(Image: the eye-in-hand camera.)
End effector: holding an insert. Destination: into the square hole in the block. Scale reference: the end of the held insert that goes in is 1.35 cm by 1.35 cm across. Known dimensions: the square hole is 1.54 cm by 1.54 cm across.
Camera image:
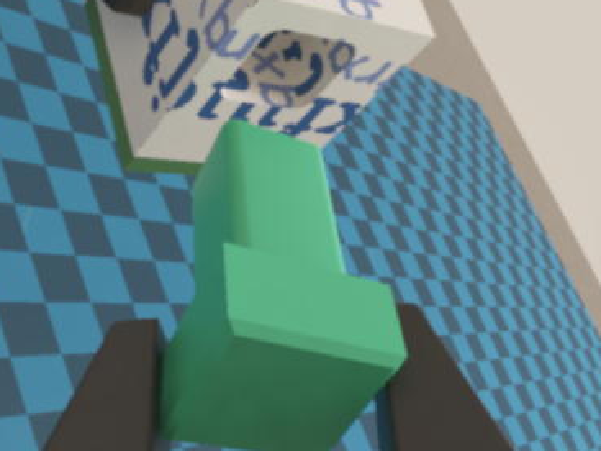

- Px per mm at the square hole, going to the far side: 4.1
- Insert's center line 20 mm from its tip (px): (268, 282)
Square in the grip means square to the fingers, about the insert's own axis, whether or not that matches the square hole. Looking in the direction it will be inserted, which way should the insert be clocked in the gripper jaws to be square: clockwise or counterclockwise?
Counterclockwise
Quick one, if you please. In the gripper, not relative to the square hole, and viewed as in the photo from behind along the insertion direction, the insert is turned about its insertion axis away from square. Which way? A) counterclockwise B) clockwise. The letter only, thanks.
B
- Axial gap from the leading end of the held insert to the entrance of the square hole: 13.8 mm
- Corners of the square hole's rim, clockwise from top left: (271, 26), (364, 46), (304, 110), (214, 97)
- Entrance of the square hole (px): (289, 72)
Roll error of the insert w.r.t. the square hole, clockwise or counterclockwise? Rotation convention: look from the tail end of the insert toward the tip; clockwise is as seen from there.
Counterclockwise
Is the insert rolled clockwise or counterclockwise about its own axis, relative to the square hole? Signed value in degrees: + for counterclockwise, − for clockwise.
4
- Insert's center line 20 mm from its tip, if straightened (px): (298, 312)
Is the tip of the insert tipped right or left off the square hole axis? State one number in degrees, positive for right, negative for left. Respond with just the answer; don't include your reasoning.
5
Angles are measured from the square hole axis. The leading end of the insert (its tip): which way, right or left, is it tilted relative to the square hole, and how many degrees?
Right, 5°
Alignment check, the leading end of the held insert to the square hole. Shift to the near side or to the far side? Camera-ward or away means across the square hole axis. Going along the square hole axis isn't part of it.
Far side
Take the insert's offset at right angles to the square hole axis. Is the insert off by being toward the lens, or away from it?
Toward the lens, 1.2 mm.
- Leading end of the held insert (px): (256, 171)
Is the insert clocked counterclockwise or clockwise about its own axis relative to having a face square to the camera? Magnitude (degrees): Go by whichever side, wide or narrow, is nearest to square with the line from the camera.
28 degrees clockwise
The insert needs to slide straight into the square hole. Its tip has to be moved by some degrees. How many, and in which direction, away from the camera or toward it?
24 degrees, toward the camera.
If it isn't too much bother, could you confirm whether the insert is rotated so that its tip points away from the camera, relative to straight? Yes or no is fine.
Yes
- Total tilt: 25 degrees
